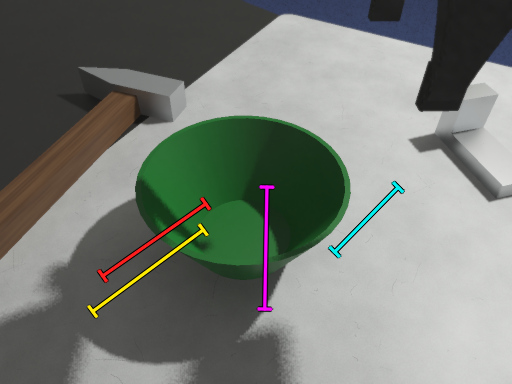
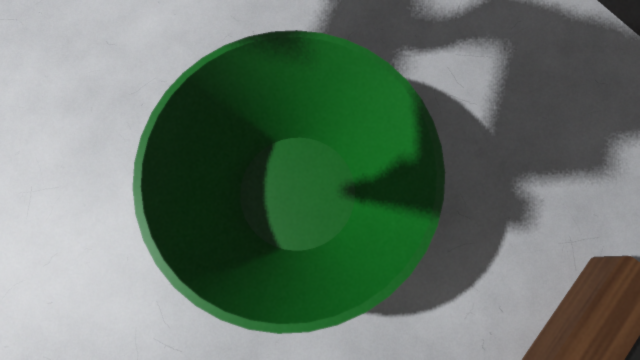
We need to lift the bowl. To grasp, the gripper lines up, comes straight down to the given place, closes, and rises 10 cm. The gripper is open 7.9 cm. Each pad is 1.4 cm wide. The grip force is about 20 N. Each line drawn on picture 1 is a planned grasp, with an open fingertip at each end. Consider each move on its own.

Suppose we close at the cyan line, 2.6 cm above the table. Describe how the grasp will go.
A finger hits the bowl on the way in.

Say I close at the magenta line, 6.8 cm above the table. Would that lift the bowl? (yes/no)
no
